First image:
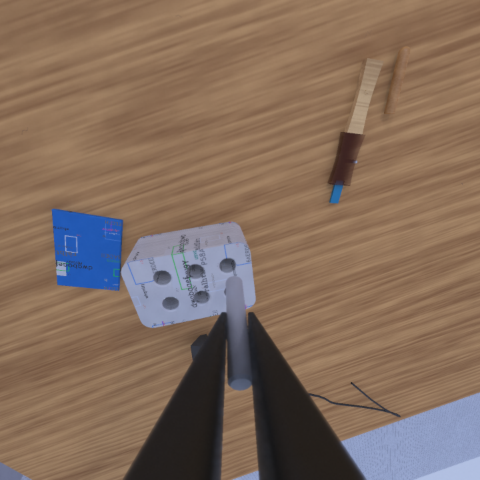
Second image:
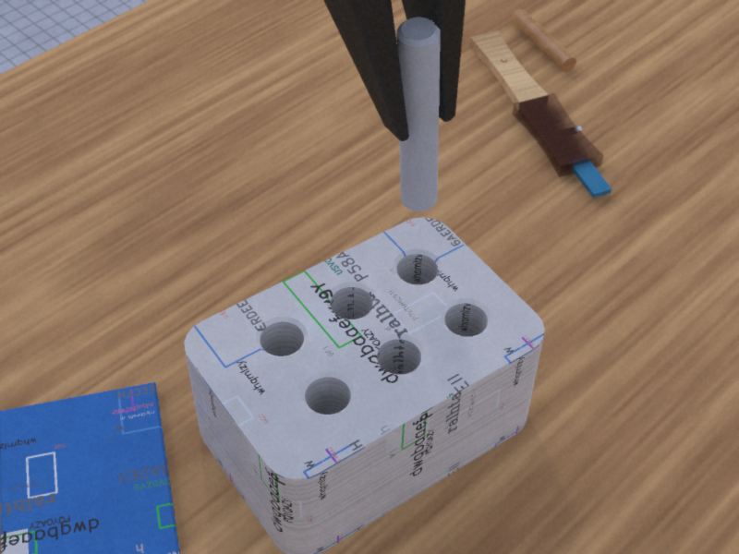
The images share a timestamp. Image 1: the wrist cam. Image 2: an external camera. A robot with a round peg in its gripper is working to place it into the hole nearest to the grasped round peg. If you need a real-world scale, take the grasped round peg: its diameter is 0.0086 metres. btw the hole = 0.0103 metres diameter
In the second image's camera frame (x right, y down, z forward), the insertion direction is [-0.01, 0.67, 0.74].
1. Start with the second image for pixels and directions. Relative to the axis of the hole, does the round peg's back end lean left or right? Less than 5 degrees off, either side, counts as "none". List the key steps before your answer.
Tip at (419, 199)
50 mm back along its center line: (418, 35)
If it were straight, that would be at (430, 20)
The difference has a component of 10.5 px left
At about 5.04 px/mm, that's 10.5 / 5.04 = 2.1 mm
Its back end leans asin(2.1 / 50) = 2° that way, so its tip points right
Final answer: none
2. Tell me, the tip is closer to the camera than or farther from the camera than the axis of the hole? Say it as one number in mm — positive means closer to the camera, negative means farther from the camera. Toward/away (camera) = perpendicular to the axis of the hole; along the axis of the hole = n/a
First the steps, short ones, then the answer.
The second image: tip at (419, 199), hole at (417, 266)
The first image: tip at (234, 281), hole at (227, 266)
Let g be the gap along the axis, d the offset away from the second image's camera, and s the offset to the right in the second image
s ≈ -0.6 mm
In the second image it looks 15.7 mm out along the axis: 0.68 g + 0.74 d = 15.7
In the first image it looks 8.3 mm out along the axis: 0.53 g - 0.64 d + 0.55 s = 8.3
Solving: g = 19.9 mm, d = 3.0 mm
Final answer: -3.0
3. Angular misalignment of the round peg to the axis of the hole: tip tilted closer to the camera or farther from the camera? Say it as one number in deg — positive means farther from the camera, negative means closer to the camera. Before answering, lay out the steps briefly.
Tip at (419, 199)
50 mm back along its center line: (418, 35)
If it were straight, that would be at (430, 20)
The difference has a component of 15.1 px closer to the camera
At about 2.98 px/mm, that's 15.1 / 2.98 = 5.1 mm
Its back end leans asin(5.1 / 50) = 6° that way, so its tip points farther from the camera
Final answer: 6
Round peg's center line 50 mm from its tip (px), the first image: (240, 378)
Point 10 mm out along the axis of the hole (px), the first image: (229, 275)
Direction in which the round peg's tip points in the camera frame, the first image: [-0.06, -0.48, 0.87]
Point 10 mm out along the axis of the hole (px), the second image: (419, 238)
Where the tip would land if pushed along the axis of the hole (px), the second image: (415, 257)
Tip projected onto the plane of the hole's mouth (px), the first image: (229, 262)
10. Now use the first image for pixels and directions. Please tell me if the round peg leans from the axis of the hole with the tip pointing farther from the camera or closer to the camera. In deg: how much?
Closer, 3 degrees
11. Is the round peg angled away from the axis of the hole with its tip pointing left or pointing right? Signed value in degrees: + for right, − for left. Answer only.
6
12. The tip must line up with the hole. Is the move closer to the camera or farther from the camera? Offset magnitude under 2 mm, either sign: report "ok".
Farther
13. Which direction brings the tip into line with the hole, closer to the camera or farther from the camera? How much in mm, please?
Farther, 2.7 mm
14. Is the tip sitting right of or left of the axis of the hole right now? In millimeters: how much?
Right, 1.6 mm
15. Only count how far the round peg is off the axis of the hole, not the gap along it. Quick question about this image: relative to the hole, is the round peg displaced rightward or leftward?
It's displaced rightward.
